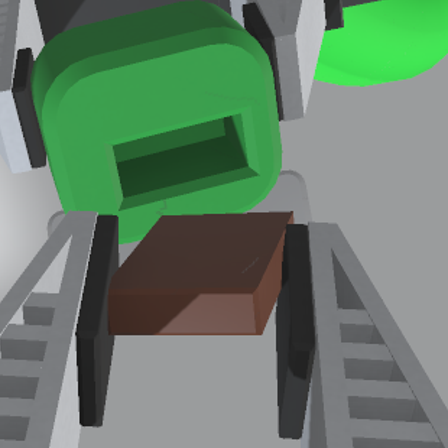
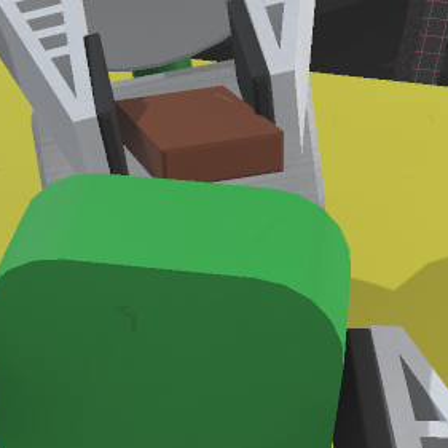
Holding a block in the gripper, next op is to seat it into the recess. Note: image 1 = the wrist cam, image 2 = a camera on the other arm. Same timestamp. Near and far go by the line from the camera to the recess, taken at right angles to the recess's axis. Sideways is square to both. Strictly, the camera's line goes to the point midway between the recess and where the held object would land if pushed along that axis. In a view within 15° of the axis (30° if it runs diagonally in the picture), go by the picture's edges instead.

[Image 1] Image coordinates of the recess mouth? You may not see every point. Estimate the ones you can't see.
(183, 159)
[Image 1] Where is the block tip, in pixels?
(228, 232)
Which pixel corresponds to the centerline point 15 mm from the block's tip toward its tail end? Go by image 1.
(198, 282)
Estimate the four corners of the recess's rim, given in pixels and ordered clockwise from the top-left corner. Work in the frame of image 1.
(113, 148), (243, 115), (250, 169), (124, 201)
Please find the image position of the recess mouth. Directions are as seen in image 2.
(199, 277)
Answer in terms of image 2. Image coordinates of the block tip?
(224, 162)
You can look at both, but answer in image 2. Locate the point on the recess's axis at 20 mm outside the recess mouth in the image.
(225, 175)
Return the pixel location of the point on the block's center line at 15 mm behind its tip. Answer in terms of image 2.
(186, 126)
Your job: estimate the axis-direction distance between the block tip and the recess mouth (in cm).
2.78
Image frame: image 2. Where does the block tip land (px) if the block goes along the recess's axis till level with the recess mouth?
(190, 298)
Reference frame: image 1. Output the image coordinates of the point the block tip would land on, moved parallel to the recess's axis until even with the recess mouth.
(174, 143)
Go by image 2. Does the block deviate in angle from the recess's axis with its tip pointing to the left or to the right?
Right
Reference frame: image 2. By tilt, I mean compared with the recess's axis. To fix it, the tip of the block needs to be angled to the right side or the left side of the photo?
It needs to be angled to the left side.
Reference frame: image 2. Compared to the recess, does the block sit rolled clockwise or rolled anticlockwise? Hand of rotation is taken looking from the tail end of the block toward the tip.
Clockwise
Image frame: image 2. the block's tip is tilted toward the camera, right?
yes
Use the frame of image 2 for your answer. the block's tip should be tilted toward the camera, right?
no
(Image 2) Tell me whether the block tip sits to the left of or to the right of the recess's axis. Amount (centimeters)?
0.04 cm left
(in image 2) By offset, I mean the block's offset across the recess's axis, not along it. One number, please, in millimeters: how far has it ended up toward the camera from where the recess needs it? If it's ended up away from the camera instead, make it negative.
-2.6 mm
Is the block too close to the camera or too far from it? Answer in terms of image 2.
Too far
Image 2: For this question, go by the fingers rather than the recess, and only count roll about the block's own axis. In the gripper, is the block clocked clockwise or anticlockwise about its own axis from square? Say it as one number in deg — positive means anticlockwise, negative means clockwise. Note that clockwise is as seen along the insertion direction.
9
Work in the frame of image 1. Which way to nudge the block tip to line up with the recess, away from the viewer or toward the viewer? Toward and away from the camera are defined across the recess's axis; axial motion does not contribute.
Away
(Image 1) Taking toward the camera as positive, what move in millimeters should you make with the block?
-2.6 mm
